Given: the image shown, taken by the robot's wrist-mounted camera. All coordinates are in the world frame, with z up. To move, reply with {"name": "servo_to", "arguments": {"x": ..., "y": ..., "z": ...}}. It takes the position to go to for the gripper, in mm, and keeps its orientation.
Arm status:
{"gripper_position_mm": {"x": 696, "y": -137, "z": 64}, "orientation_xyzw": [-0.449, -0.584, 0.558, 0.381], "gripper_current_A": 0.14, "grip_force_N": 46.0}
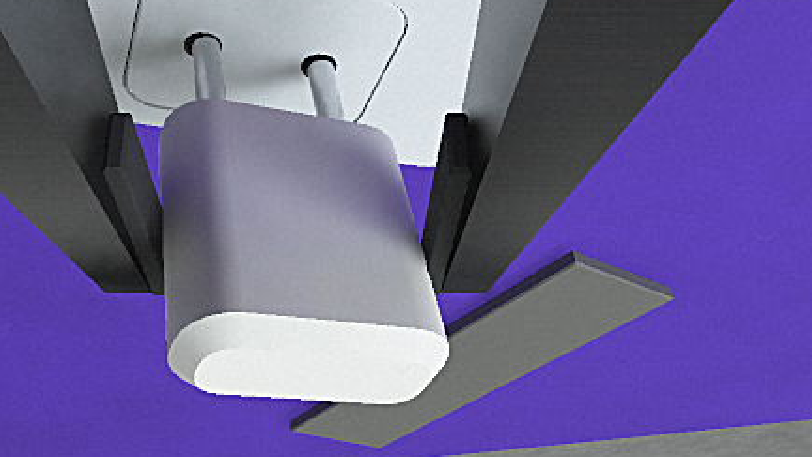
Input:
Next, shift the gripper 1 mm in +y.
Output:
{"name": "servo_to", "arguments": {"x": 696, "y": -136, "z": 64}}
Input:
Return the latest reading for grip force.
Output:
46.0 N
